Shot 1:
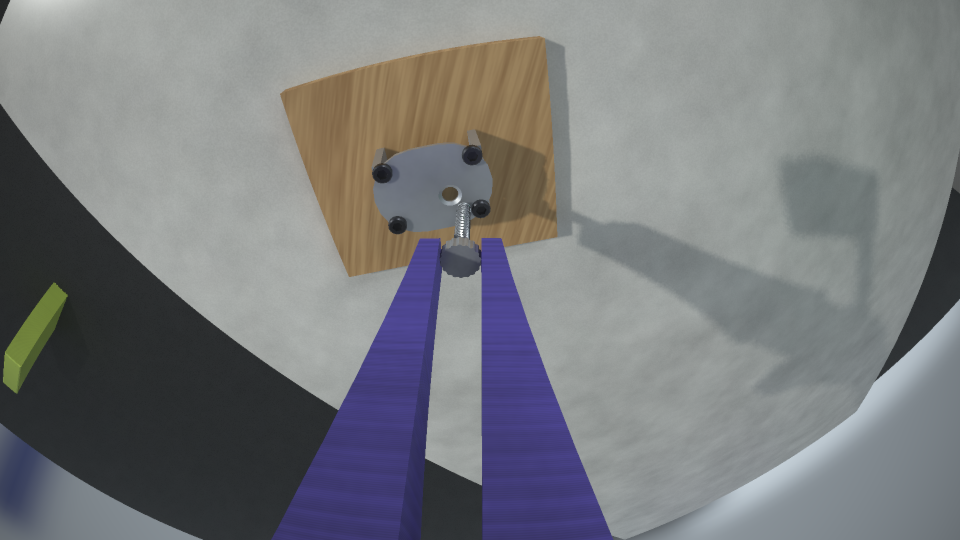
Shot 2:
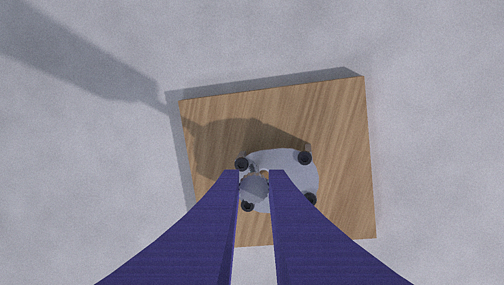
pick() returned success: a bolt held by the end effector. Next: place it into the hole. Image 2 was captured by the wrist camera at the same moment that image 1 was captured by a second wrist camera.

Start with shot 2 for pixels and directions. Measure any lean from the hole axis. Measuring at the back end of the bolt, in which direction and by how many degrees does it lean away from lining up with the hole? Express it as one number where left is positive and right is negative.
-7°

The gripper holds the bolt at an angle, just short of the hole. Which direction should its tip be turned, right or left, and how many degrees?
Right, 7 degrees

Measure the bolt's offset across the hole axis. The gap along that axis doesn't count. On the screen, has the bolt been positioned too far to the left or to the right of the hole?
It has been positioned too far to the left.

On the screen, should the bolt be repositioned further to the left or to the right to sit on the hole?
It should be repositioned further to the right.

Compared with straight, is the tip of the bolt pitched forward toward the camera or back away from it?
The tip is pitched back away from the camera.

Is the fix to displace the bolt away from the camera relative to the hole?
Yes

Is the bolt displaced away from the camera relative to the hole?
No
